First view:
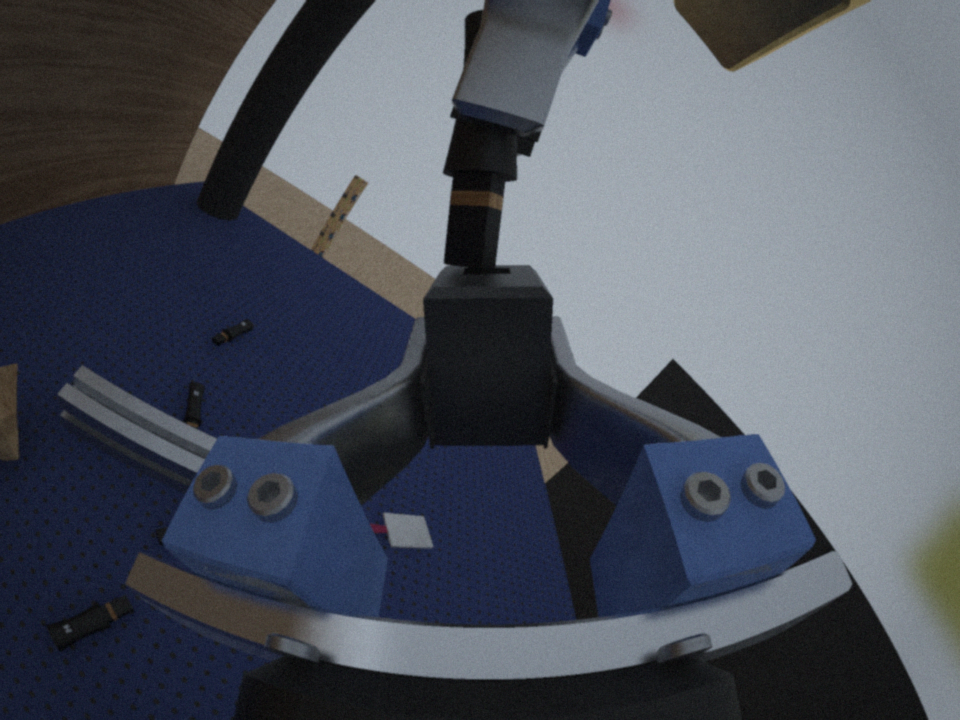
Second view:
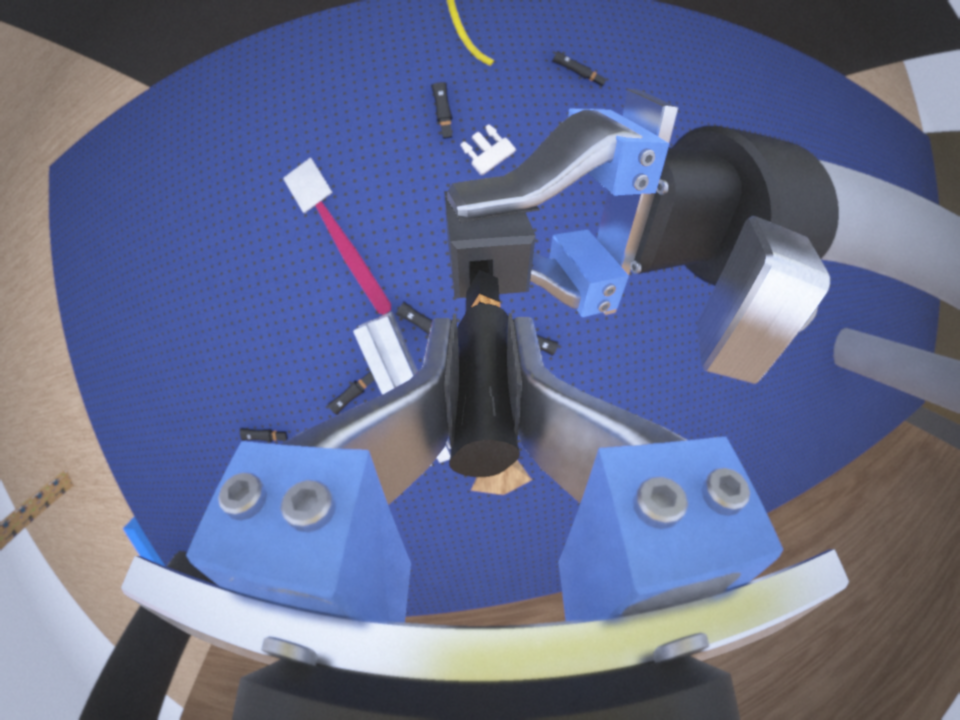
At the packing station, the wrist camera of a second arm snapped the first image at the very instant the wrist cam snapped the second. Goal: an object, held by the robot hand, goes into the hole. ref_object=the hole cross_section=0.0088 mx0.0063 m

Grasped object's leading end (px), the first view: (469, 266)
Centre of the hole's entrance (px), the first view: (486, 270)
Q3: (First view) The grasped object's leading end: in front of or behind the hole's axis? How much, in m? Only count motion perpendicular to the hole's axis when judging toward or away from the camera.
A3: 0.0001 m behind
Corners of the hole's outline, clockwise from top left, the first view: (464, 267), (509, 267), (511, 273), (462, 274)
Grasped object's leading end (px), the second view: (481, 284)
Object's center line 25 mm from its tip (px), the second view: (482, 348)
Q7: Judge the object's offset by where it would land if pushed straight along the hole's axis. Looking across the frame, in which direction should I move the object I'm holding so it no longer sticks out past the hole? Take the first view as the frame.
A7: To the right.
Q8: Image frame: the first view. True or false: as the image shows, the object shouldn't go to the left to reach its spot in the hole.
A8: True
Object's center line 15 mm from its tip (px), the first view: (478, 188)
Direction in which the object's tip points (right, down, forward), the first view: [-0.11, 0.95, 0.30]
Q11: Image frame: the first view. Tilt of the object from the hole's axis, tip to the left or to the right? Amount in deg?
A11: 7.2 deg left
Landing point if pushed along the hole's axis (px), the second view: (481, 282)
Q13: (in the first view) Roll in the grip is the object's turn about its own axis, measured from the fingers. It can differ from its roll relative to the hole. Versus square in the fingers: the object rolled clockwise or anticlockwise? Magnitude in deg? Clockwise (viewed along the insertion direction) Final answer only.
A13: 27.5 deg clockwise
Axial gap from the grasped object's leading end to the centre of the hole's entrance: 0.0008 m
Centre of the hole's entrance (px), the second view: (481, 273)
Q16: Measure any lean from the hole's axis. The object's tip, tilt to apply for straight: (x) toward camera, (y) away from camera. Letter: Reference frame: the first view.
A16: y
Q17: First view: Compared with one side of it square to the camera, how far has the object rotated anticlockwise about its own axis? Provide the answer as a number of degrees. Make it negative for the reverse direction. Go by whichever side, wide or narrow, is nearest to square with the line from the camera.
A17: -29.5
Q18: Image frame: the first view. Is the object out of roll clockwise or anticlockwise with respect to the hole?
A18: Clockwise
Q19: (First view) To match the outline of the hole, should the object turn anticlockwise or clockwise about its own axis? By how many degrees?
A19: 27.5 deg anticlockwise
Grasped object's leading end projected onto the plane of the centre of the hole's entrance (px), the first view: (469, 270)
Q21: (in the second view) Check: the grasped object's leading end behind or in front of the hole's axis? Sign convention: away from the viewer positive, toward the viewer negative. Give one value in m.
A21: 0.0032
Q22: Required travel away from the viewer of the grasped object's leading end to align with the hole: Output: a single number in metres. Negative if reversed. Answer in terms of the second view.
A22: -0.0032
